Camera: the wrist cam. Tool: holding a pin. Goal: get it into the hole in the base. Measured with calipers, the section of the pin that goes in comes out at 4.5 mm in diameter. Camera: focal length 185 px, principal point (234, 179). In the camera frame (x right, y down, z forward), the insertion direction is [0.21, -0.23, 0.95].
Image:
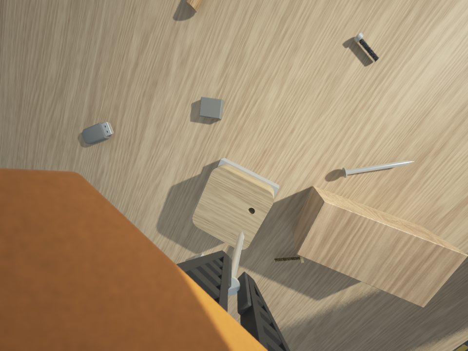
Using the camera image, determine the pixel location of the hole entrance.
(251, 211)
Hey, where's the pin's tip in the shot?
(242, 231)
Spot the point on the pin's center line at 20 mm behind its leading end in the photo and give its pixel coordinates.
(238, 246)
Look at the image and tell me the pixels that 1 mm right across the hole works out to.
1.1
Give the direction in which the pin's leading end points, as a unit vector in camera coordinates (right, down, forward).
[0.15, -0.19, 0.97]
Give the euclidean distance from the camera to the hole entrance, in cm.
17.1 cm
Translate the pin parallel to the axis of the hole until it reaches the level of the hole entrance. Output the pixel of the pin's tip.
(248, 213)
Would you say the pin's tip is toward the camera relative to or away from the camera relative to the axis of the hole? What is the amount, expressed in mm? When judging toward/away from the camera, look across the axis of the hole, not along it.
away, 3.5 mm
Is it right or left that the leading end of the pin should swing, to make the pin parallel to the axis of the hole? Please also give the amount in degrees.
right, 2.7 degrees
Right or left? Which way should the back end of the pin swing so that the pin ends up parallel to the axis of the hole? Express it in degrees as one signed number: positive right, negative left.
-2.7
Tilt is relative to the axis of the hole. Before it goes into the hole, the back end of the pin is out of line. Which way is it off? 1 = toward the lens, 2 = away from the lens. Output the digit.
1
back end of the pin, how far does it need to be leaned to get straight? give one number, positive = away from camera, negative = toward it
+3.2°
